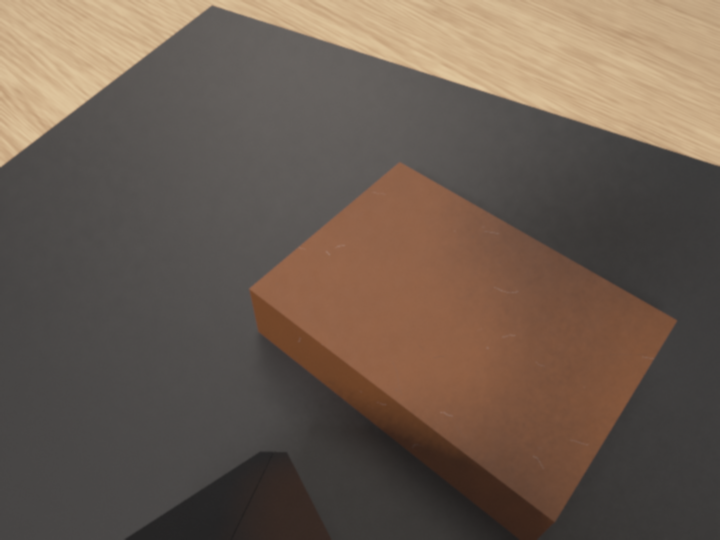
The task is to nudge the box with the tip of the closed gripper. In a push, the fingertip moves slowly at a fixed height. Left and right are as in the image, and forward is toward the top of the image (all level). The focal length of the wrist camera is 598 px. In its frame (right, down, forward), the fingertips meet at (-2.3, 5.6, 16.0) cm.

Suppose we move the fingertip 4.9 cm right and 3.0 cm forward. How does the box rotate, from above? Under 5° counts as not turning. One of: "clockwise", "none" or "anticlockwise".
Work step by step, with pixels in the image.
The push goes from (274, 479) to (448, 378).
In the image, it goes mostly right.
The center of mass is at (454, 326). Projected to the push's height, it's at (458, 314).
The push's line passes below the center of mass.
Pushing right, below the center of mass, turns it counterclockwise.
Answer: anticlockwise

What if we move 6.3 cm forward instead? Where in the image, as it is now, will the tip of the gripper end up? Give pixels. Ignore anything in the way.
(290, 288)
